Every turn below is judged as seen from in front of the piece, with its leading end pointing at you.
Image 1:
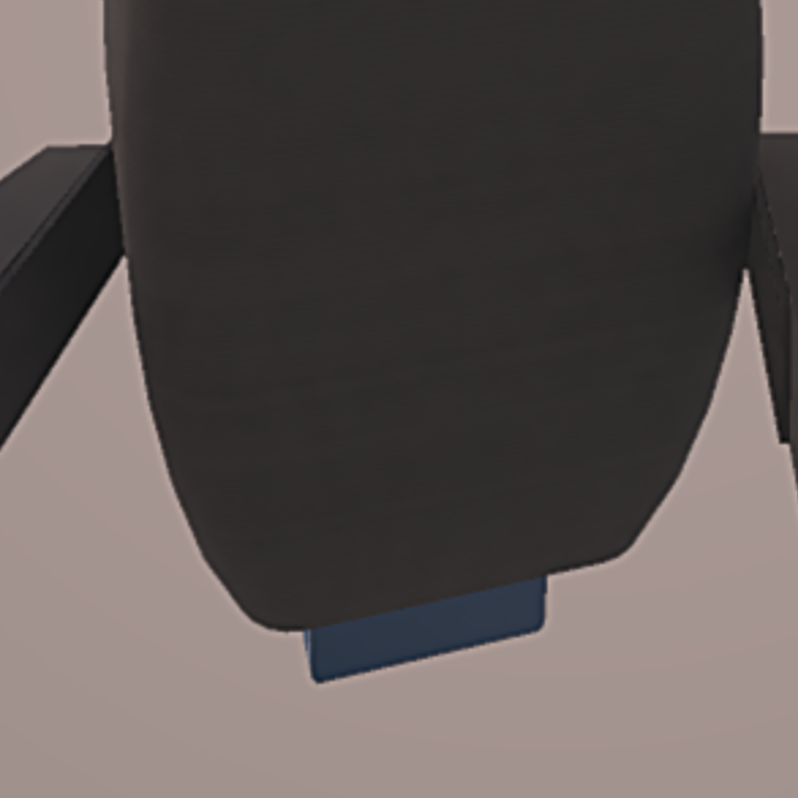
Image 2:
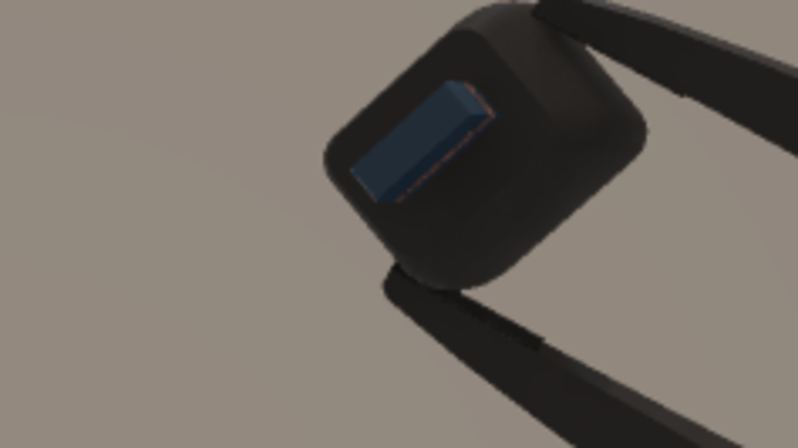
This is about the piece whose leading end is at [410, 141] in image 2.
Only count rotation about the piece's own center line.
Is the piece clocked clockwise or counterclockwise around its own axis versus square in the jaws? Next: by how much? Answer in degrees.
Clockwise, 19°

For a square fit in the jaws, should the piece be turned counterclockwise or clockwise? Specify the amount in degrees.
Counterclockwise, 19°
